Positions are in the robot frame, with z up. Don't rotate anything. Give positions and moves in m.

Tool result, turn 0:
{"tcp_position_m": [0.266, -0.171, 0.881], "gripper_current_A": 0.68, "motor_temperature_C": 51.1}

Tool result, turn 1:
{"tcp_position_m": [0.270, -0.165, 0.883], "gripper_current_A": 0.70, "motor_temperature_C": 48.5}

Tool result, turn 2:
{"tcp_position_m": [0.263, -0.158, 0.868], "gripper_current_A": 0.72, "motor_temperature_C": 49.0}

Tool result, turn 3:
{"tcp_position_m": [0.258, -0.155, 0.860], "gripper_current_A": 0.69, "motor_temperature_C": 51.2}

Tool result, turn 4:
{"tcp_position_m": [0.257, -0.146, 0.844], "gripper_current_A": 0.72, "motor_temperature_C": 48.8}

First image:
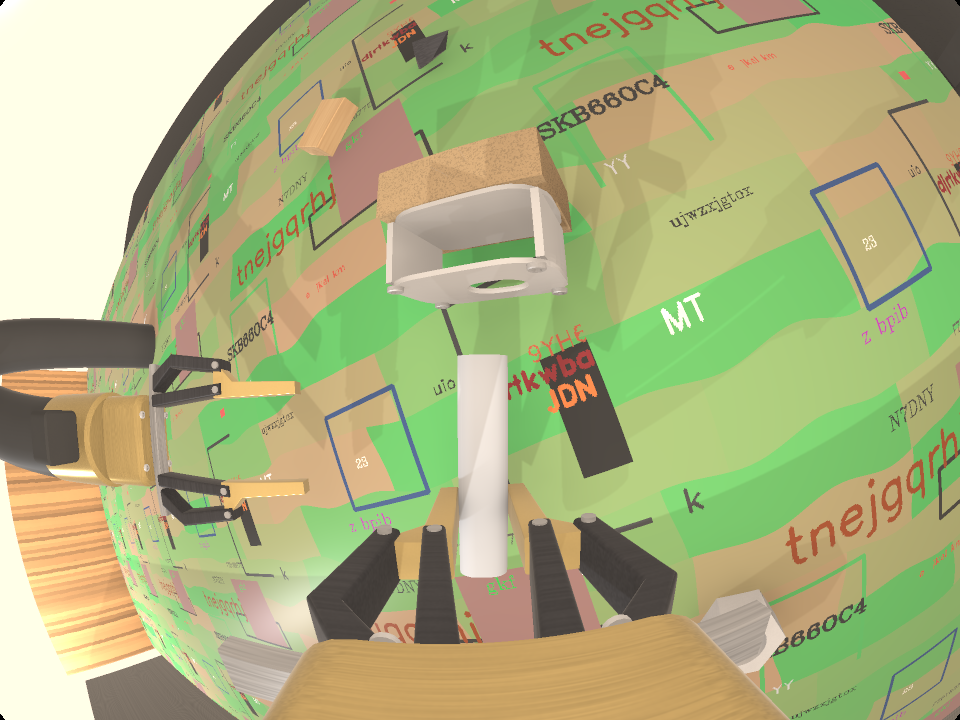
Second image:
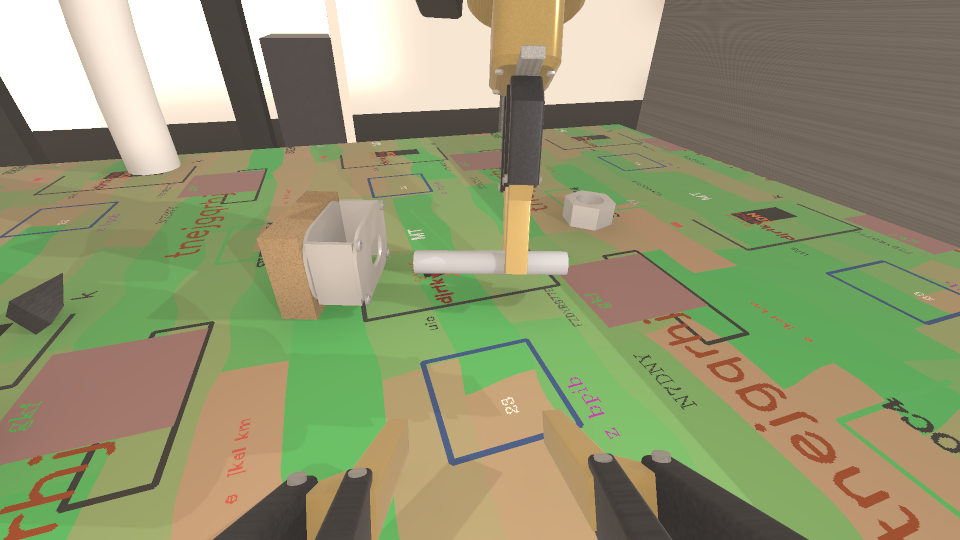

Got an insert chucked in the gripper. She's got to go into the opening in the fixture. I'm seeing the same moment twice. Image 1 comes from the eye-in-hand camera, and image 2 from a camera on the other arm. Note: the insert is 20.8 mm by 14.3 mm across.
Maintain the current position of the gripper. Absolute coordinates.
[0.257, -0.146, 0.844]
